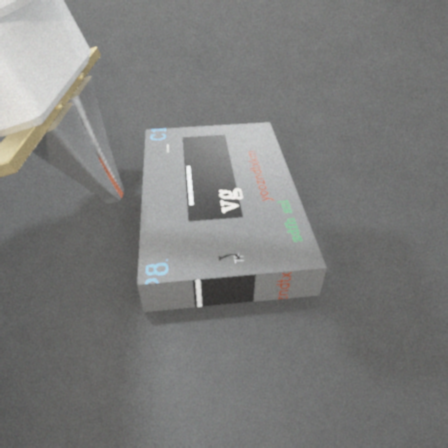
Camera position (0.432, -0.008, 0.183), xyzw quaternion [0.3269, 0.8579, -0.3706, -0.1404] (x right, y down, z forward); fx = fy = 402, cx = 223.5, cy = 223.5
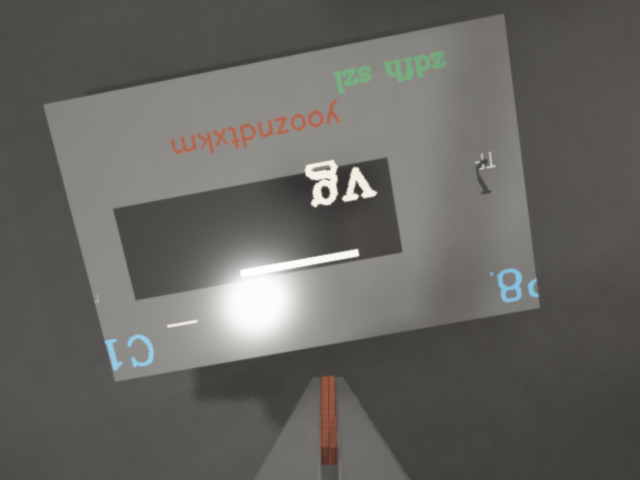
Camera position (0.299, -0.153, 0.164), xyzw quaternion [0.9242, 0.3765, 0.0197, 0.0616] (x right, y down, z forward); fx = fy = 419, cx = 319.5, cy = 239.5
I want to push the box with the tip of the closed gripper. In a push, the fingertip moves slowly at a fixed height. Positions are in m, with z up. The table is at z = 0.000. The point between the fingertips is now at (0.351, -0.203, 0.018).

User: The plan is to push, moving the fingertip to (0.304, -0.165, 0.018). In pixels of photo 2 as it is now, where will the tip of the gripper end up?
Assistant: (308, 221)

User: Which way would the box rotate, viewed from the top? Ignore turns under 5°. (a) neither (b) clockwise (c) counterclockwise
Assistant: a
